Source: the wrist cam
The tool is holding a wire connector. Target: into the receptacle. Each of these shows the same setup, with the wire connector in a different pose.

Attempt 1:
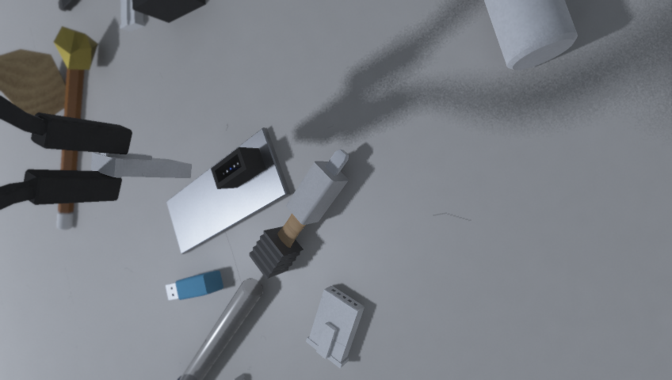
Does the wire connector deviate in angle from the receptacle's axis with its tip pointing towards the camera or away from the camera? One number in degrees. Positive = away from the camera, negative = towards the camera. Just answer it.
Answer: -2

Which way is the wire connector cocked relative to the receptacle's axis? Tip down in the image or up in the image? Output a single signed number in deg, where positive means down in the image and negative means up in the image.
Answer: 3

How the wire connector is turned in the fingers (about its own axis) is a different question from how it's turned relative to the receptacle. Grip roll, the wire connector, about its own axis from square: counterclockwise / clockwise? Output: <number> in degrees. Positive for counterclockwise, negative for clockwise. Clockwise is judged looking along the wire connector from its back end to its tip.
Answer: 10
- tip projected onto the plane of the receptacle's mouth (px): (227, 168)
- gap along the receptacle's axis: 21.3 mm

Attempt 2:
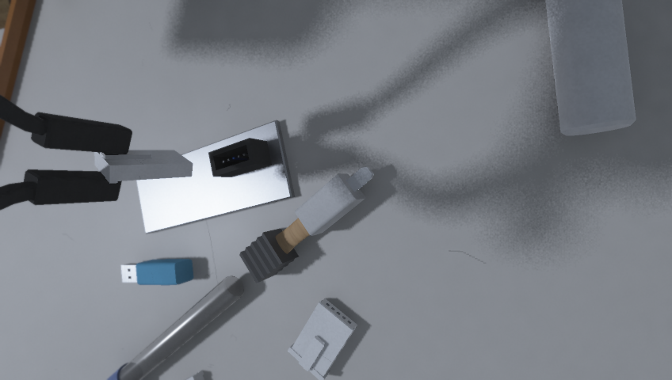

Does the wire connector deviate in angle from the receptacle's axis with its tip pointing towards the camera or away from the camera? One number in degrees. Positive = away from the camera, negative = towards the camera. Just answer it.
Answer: -19

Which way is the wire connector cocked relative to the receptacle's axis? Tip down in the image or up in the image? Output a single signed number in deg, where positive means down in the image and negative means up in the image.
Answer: -6

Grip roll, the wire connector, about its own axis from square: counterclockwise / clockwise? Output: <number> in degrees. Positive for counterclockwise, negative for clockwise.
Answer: -2
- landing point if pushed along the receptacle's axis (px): (207, 164)
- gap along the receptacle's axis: 11.8 mm

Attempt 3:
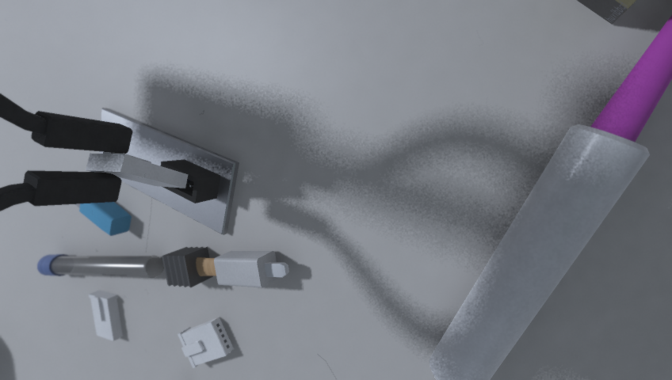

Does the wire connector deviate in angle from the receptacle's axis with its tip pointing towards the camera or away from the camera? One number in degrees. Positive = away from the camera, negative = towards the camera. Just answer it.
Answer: 4

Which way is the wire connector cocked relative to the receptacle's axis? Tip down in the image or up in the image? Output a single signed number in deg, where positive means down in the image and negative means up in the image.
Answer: 20

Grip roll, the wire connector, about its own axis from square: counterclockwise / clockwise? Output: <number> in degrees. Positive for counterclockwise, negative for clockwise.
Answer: 17
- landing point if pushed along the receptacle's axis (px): (180, 179)
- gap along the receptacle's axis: 3.5 mm

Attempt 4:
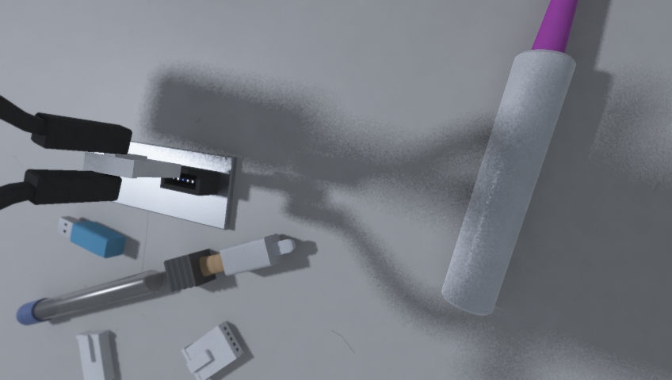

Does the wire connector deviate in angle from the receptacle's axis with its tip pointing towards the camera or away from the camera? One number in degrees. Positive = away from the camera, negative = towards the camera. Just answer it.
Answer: 11

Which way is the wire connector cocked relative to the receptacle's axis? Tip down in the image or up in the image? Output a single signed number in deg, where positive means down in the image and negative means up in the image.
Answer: 0

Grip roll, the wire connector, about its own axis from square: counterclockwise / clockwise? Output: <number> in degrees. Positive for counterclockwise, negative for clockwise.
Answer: 10
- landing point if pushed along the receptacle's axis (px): (181, 168)
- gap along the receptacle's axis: 9.3 mm

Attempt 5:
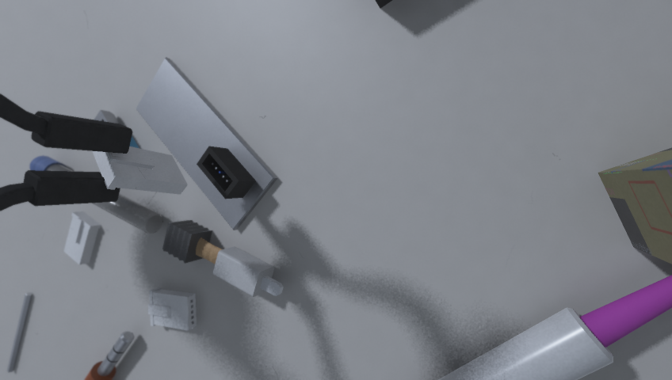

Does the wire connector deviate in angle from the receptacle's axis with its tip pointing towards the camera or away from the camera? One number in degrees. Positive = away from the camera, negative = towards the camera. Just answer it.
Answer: -7

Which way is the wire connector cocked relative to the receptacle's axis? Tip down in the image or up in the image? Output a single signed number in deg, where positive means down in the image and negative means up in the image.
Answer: 7

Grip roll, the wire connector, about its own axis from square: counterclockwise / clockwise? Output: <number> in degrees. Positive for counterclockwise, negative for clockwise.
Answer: -26
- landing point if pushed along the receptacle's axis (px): (206, 175)
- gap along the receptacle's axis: 14.2 mm

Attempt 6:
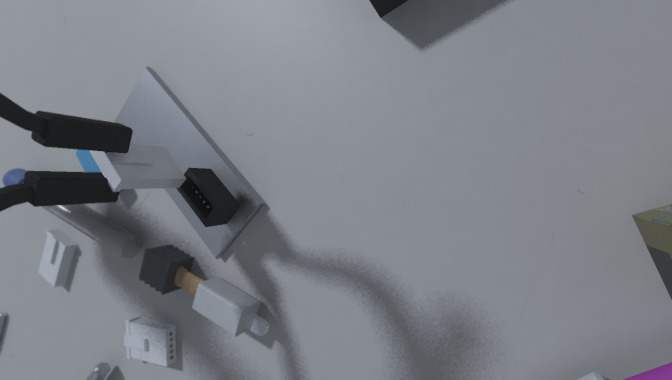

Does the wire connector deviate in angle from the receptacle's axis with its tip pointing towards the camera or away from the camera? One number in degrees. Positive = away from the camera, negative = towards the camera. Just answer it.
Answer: 0

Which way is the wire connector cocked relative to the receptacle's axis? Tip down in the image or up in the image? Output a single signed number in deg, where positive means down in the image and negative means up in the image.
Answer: 0

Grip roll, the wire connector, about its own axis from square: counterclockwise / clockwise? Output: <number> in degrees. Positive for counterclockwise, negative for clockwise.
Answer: -30
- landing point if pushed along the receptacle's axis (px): (173, 167)
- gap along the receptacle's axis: 0.2 mm

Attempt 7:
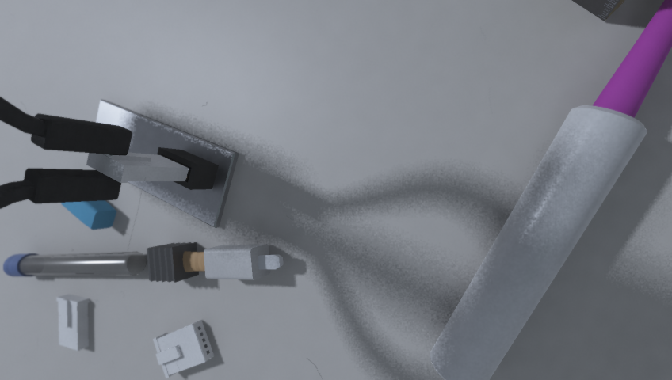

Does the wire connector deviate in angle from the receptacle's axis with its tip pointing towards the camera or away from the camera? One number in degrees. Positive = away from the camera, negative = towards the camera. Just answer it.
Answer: 0

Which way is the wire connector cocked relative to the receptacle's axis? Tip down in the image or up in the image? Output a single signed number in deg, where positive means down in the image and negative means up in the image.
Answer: 0

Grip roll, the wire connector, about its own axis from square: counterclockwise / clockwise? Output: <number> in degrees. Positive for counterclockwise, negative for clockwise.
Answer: 0
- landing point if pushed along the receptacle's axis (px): (174, 168)
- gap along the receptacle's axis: 0.5 mm

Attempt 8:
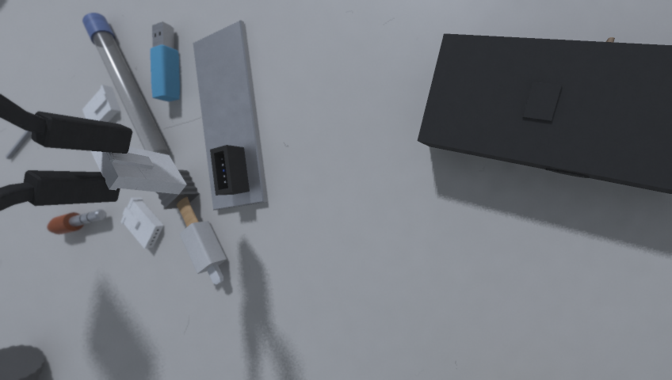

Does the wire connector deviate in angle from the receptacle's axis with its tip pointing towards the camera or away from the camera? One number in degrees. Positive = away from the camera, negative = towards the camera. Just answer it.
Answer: -1

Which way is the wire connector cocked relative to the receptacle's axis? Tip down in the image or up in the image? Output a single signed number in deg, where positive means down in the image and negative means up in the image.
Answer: 7

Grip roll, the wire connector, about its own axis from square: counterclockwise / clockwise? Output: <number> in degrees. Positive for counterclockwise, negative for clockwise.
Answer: -26
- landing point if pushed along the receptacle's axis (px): (221, 175)
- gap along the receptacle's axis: 23.3 mm
